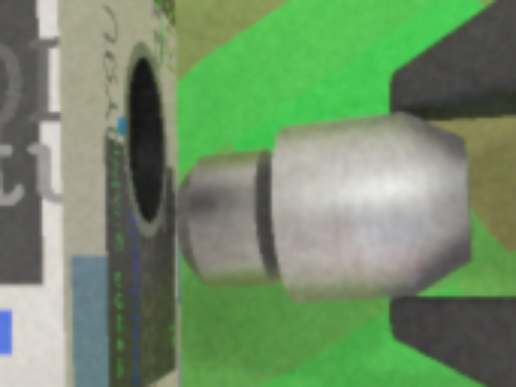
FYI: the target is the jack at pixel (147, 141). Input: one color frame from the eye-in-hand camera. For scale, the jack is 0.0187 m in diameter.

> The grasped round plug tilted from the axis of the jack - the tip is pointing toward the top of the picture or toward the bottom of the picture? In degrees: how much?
4 degrees down
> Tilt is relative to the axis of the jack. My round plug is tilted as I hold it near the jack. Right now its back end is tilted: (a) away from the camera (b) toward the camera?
b
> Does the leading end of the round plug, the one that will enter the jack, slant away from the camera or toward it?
away
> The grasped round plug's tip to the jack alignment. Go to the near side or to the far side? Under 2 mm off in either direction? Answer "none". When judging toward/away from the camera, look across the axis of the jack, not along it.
near side
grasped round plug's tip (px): (191, 223)
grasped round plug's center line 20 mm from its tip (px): (338, 211)
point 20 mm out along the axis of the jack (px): (326, 132)
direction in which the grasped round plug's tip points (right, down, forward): [-0.93, 0.05, 0.37]
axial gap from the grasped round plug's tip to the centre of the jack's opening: 1 mm
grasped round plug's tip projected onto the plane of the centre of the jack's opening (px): (183, 224)
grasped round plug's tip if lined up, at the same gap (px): (156, 140)
